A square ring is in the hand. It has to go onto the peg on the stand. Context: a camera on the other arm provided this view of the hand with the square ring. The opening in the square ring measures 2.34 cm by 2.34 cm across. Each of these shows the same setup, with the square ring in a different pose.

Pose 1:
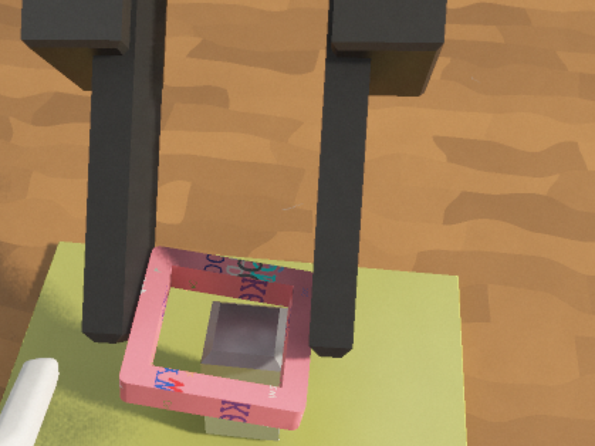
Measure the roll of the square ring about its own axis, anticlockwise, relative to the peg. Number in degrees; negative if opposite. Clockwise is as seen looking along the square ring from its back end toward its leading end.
0.0
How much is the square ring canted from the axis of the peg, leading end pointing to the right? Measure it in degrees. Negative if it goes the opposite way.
-6.7
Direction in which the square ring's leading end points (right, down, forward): [-0.10, 0.59, 0.80]

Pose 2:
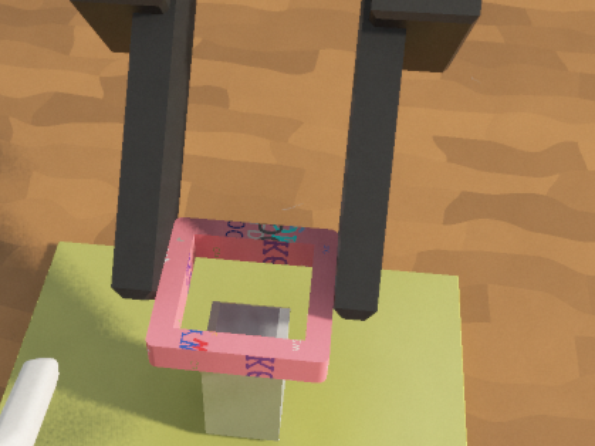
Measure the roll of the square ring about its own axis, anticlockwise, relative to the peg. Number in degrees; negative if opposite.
0.0
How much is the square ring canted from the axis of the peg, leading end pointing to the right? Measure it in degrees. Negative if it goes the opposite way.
0.0
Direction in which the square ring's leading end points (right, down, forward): [0.02, 0.61, 0.79]

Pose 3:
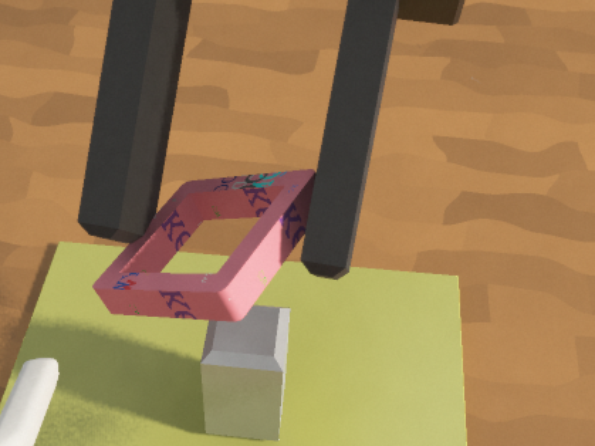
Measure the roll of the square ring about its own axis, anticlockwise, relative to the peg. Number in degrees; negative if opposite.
-22.9
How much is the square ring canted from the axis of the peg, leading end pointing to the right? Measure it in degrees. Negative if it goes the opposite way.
+24.3
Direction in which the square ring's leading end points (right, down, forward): [0.43, 0.71, 0.55]

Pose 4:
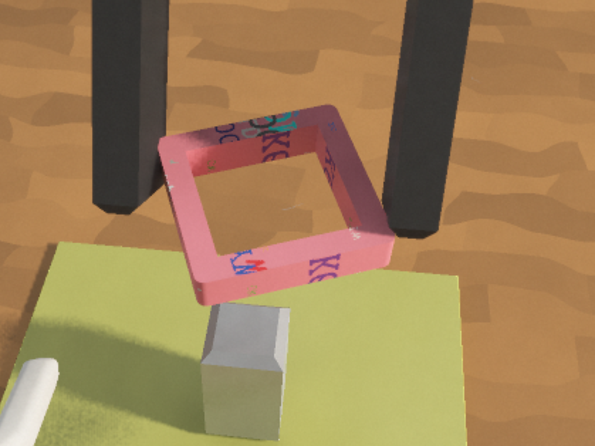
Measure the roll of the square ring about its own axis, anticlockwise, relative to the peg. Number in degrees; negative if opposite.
+21.4
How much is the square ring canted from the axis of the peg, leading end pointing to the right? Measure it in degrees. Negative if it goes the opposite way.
+0.7
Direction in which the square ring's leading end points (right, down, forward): [0.03, 0.53, 0.85]

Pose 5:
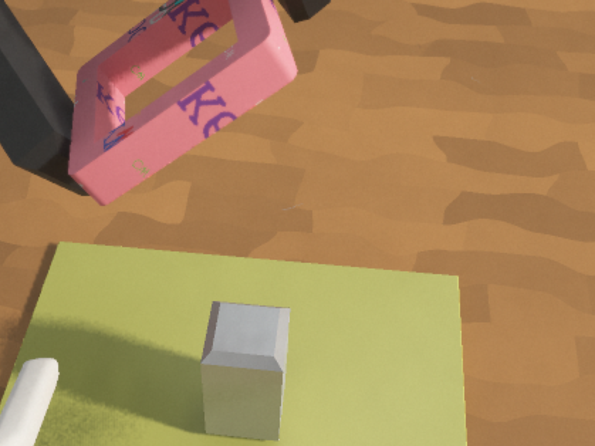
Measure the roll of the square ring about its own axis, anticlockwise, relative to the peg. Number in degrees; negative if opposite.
+15.8
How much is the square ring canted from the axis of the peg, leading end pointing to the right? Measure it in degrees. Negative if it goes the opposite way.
+33.0
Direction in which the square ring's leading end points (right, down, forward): [0.56, 0.56, 0.61]
